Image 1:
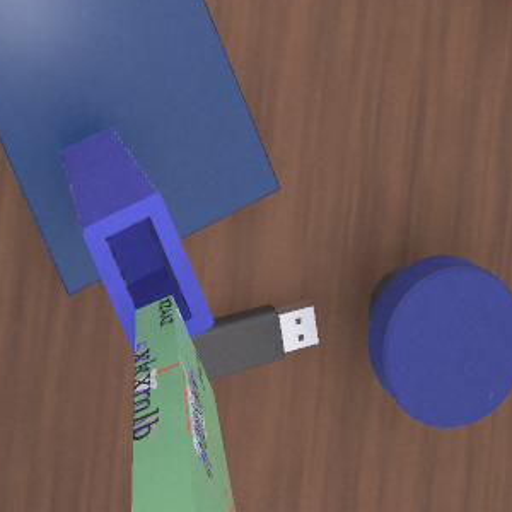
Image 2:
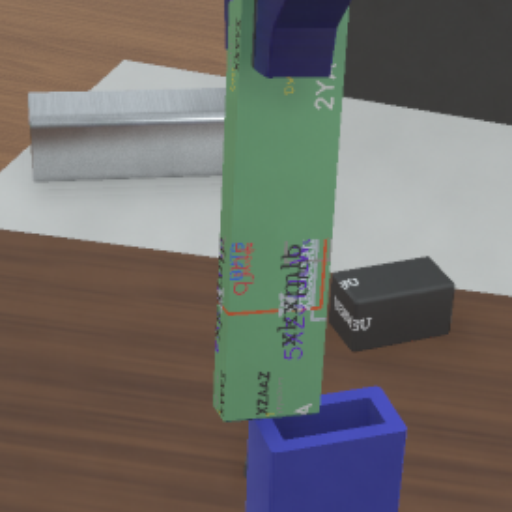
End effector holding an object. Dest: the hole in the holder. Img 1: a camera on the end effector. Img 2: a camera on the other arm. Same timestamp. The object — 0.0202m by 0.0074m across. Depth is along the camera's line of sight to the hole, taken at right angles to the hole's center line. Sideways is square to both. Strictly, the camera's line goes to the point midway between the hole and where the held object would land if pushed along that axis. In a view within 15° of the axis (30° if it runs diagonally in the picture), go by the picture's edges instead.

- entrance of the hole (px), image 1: [149, 278]
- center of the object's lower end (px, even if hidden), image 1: [174, 350]
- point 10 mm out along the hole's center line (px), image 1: [161, 302]
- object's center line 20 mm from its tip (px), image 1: [181, 419]
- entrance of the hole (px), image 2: [327, 418]
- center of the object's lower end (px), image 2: [266, 411]
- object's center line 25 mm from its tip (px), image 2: [272, 295]
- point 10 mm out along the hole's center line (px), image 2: [330, 378]
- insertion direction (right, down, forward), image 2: [-0.05, 0.82, 0.57]
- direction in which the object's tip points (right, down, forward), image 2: [-0.06, 0.91, 0.40]
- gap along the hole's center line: 3 mm
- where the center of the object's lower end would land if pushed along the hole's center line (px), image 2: [265, 425]
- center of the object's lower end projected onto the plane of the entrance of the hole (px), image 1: [170, 340]
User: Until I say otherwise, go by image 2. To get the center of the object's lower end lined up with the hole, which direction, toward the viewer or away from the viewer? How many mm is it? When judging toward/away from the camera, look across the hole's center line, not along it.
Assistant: away, 4 mm
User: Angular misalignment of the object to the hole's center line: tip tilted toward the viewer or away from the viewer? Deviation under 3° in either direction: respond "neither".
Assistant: toward
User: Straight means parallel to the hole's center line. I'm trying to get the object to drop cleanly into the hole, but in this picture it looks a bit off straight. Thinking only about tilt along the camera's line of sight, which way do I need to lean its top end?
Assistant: Toward the camera
